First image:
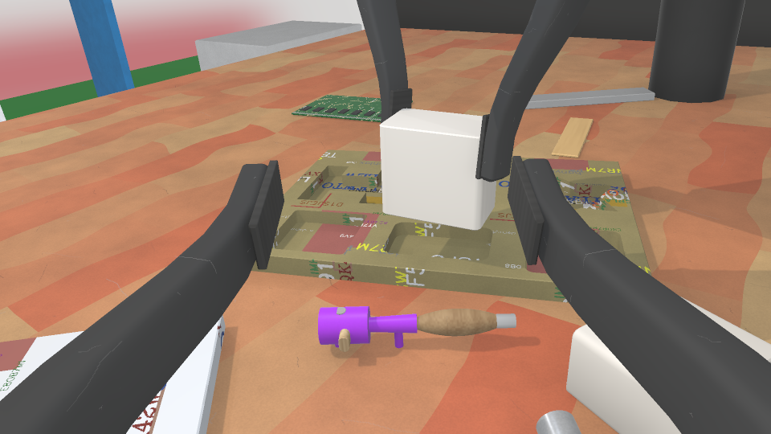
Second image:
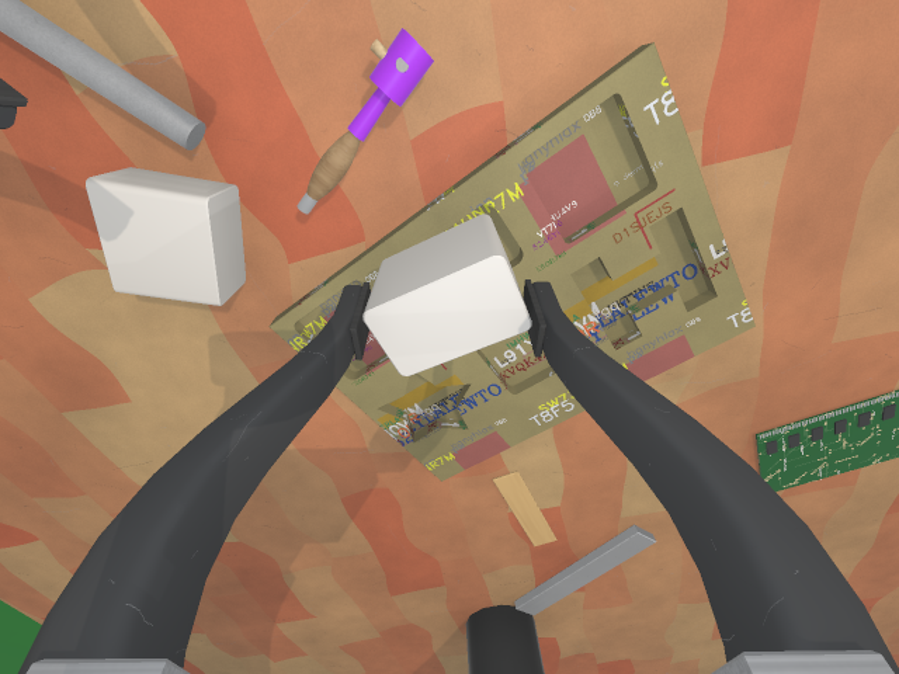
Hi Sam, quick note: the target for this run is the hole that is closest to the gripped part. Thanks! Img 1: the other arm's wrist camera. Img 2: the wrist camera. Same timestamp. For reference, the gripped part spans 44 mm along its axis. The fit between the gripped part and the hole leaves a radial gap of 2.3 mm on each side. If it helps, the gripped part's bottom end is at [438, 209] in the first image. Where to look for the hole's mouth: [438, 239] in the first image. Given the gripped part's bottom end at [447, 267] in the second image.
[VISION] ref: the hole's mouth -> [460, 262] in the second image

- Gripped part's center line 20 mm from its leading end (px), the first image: [439, 170]
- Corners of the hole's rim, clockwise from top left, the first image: [396, 221], [493, 228], [487, 261], [380, 252]
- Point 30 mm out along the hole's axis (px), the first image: [438, 186]
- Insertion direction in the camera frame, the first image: [0.05, 0.89, 0.45]
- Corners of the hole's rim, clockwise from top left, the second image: [394, 266], [489, 199], [527, 258], [436, 316]
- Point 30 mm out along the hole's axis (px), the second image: [465, 290]
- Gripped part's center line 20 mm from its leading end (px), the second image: [447, 289]
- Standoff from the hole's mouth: 22 mm
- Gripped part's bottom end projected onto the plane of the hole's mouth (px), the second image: [445, 249]
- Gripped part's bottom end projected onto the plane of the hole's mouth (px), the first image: [439, 249]

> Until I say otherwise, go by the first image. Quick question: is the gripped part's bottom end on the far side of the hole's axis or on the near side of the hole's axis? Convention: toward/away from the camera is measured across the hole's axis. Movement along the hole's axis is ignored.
Near side

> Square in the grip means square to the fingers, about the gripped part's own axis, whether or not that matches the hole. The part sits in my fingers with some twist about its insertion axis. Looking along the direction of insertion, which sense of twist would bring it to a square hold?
Clockwise

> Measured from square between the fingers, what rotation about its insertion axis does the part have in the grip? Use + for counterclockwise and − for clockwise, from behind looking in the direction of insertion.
24.3°

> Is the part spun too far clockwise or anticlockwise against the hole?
clockwise

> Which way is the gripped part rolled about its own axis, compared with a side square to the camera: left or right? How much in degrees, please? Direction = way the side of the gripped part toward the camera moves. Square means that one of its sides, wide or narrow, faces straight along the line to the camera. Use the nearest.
Left, 19.6 degrees

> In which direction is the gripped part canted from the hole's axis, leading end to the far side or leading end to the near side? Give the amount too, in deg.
Far side, 0.3 degrees

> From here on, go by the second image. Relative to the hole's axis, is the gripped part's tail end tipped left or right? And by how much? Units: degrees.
Left, 1.4 degrees

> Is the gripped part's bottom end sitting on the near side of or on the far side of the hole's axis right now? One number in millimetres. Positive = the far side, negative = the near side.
-7

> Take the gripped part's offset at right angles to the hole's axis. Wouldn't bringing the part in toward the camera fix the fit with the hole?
No
